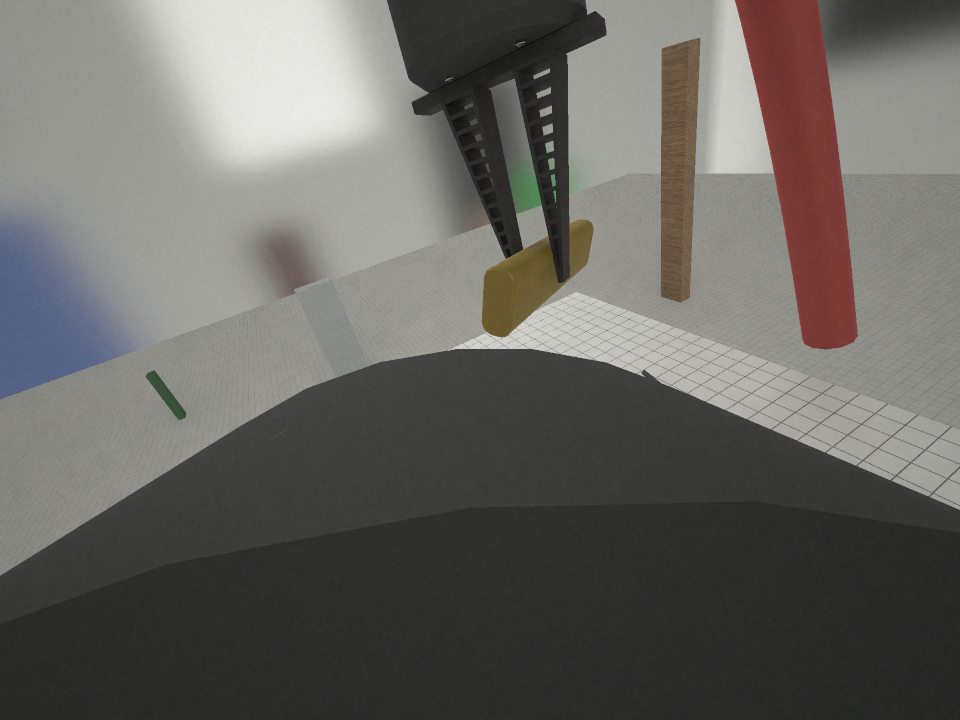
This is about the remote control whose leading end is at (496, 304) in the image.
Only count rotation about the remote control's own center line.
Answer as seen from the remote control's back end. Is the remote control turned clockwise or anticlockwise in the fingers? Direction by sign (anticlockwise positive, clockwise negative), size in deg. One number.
20
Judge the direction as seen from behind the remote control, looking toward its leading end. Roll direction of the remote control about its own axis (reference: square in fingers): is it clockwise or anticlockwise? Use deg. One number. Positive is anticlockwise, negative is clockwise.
20
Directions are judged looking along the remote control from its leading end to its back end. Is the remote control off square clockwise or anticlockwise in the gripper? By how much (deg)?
20 degrees clockwise
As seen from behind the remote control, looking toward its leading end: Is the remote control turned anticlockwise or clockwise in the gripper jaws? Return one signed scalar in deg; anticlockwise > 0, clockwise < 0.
20
